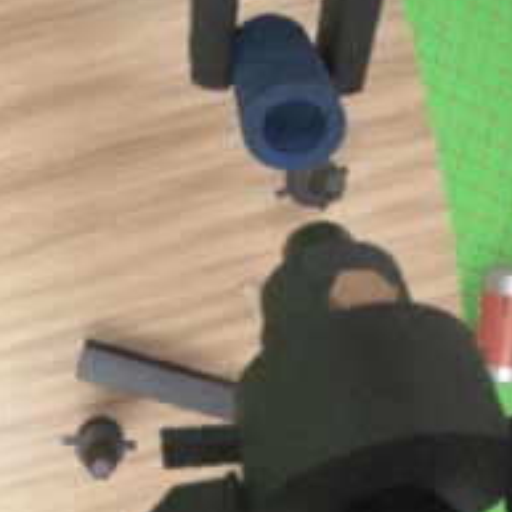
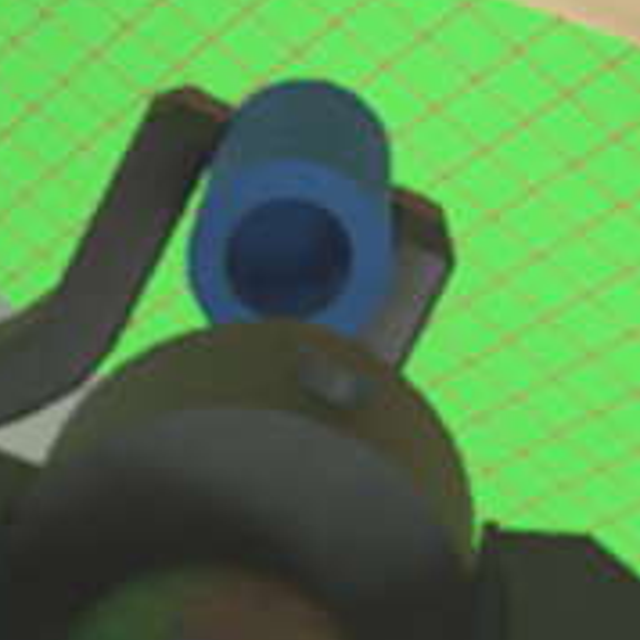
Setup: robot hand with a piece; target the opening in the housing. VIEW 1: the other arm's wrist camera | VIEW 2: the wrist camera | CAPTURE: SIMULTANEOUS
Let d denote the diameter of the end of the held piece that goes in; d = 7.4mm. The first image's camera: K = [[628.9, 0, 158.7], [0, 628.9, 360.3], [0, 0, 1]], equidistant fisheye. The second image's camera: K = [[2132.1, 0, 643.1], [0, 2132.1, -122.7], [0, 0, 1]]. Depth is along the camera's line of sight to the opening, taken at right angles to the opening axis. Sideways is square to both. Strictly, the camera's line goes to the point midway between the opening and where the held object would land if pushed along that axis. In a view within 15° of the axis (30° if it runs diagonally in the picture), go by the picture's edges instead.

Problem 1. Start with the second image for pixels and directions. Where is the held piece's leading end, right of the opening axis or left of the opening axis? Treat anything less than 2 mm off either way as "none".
none

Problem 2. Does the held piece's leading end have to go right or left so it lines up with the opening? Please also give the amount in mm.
Left, 1.2 mm

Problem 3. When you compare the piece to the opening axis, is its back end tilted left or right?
Left

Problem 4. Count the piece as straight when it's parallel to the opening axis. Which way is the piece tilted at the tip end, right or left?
Right
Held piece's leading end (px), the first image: (317, 248)
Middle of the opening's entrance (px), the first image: (294, 128)
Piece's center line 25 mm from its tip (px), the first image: (380, 474)
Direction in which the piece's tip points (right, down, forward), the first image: [-0.04, -0.78, 0.62]
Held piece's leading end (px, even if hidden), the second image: (289, 395)
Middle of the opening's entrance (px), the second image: (288, 259)
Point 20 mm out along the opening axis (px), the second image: (270, 372)
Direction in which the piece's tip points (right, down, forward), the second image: [-0.07, -0.13, 0.99]
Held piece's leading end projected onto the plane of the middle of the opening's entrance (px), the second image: (307, 265)
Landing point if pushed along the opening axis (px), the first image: (284, 129)

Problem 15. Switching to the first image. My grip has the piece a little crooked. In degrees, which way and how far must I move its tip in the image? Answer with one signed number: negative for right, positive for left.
-2°

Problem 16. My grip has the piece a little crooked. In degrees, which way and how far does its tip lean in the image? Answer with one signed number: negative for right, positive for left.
2°

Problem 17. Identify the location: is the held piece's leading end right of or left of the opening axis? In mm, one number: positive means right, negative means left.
-1.2

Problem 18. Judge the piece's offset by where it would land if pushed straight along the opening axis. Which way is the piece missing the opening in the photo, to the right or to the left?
It's missing it to the left.
